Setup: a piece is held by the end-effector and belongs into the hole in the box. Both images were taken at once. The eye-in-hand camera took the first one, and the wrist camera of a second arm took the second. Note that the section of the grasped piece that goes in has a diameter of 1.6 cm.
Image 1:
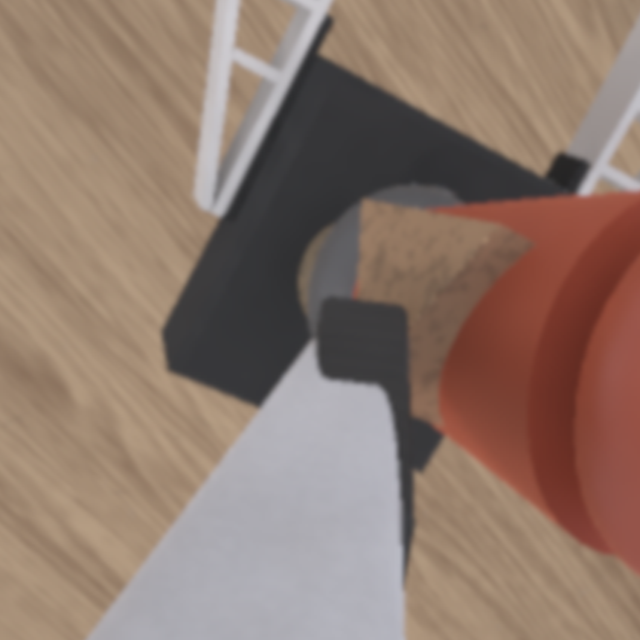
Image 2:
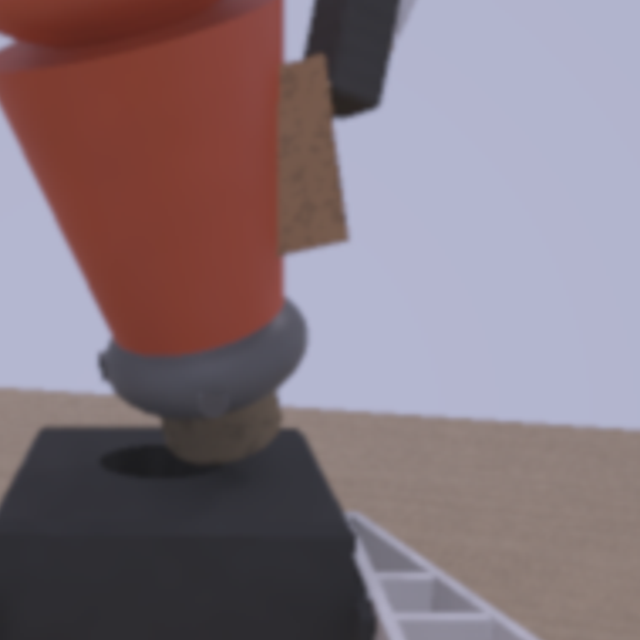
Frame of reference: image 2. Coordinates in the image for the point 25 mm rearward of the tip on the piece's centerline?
[184, 259]
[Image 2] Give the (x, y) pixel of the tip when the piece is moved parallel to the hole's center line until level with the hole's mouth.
[223, 467]
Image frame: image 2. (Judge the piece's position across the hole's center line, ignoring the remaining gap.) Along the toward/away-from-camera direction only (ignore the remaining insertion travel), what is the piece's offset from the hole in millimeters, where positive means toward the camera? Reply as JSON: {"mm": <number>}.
{"mm": 3}
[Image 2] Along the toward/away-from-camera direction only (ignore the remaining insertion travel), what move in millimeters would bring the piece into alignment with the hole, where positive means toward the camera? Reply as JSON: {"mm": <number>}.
{"mm": -3}
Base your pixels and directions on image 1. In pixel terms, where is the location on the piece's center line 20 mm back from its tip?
[443, 306]
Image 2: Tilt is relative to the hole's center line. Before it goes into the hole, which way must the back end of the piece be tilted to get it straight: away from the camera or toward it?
The back end must be tilted 17° away from the camera.
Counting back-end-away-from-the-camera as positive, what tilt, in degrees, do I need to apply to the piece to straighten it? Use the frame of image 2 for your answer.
17 degrees
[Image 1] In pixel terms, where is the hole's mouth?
[381, 309]
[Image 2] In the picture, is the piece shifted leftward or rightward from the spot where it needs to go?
It's shifted rightward.
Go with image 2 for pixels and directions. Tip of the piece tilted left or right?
Right
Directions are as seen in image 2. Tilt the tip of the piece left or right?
Left
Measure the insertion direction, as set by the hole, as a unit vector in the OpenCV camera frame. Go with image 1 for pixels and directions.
[-0.20, -0.36, 0.91]
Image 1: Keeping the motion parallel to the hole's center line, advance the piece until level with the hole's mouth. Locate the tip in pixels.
[340, 265]
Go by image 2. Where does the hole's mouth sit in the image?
[161, 460]
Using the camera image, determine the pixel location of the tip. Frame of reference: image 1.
[349, 277]
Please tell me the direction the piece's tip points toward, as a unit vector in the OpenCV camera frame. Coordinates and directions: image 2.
[0.22, 0.84, 0.50]
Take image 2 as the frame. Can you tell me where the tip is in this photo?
[224, 431]
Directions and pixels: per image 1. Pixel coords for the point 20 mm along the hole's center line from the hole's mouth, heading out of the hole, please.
[424, 368]
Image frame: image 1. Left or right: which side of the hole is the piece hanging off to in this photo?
left
